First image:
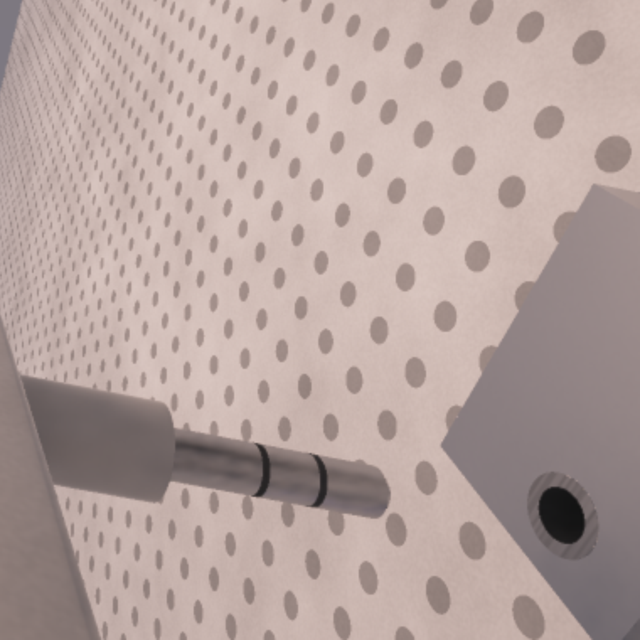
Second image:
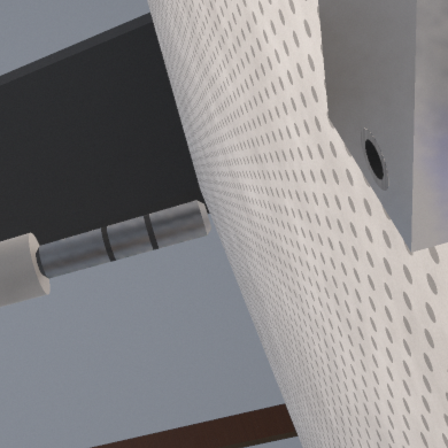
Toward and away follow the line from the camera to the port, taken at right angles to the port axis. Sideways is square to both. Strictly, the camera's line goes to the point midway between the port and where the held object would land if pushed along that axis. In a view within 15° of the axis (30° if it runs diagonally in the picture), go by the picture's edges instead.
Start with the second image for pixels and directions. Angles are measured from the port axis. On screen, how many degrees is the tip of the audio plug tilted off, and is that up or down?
2.2°, down
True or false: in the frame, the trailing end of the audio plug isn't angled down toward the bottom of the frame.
True
